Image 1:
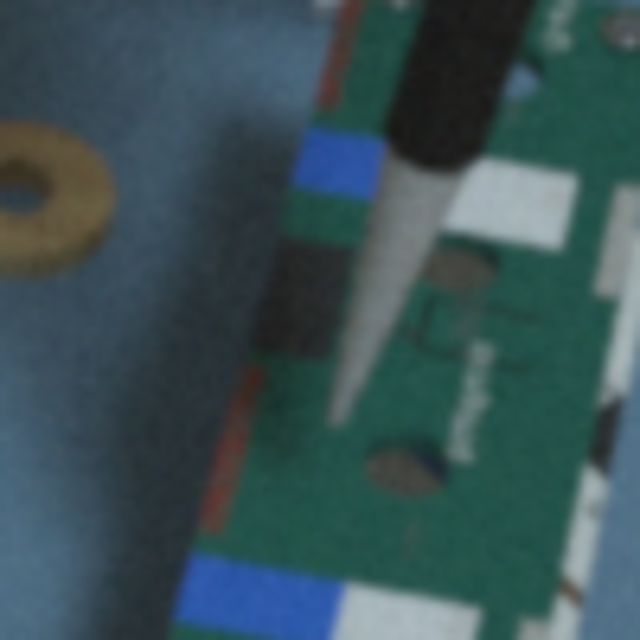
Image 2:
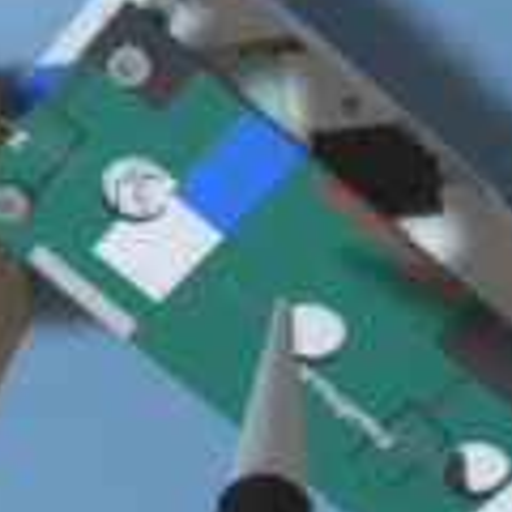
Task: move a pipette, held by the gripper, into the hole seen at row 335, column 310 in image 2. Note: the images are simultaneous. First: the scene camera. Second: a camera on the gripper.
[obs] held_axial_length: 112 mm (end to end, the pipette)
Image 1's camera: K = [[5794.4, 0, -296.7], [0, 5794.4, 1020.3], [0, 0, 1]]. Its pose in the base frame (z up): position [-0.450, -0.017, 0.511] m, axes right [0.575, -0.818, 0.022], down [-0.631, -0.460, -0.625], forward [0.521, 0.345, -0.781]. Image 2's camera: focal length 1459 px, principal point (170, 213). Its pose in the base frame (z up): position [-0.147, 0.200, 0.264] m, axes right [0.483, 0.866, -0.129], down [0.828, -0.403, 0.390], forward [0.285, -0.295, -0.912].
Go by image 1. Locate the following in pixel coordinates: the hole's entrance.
(407, 463)

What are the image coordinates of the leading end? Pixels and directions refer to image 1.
(334, 420)

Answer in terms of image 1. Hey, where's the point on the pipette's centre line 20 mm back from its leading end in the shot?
(389, 263)

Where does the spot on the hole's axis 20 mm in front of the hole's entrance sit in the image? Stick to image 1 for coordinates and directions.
(430, 320)

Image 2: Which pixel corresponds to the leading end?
(285, 301)

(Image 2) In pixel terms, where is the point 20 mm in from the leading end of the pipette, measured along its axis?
(274, 410)

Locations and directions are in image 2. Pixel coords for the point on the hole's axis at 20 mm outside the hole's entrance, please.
(303, 413)

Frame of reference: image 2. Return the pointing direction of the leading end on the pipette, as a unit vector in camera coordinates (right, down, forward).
[0.12, -0.55, 0.82]

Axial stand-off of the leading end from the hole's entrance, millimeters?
13.8 mm

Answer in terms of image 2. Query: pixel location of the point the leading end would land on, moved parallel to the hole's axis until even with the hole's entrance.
(291, 253)

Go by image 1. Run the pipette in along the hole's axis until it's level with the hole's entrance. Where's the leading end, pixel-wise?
(319, 518)

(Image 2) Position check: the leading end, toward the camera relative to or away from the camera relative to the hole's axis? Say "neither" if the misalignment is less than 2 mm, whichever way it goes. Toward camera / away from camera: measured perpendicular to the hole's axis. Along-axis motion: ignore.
toward

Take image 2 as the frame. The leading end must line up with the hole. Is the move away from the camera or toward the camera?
away

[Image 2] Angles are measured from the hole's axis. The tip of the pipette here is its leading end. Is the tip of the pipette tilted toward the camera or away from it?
toward

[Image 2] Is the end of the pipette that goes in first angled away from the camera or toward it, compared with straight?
toward
